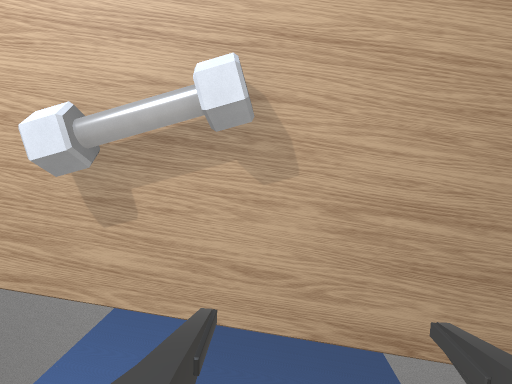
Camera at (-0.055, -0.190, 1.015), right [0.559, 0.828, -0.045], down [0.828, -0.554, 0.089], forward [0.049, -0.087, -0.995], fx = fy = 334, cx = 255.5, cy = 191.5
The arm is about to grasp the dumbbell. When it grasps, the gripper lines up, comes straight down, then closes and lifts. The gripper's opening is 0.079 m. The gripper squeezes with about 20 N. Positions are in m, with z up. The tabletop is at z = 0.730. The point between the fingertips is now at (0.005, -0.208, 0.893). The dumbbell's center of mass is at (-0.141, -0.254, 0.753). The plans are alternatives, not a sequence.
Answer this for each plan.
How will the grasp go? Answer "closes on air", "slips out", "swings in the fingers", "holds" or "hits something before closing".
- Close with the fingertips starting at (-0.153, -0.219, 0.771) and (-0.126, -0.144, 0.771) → closes on air
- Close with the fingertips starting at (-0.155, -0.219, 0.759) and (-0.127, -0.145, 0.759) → slips out
